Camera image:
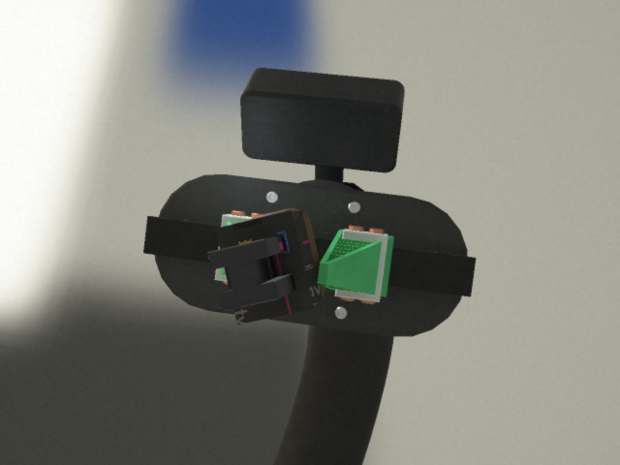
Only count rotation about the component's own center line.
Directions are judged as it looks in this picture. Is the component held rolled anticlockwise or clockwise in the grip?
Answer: anticlockwise

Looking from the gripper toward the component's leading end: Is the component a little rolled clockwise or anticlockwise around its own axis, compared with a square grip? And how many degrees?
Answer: clockwise, 20.3°

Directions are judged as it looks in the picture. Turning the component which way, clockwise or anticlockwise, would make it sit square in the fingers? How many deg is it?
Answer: clockwise, 20.3°
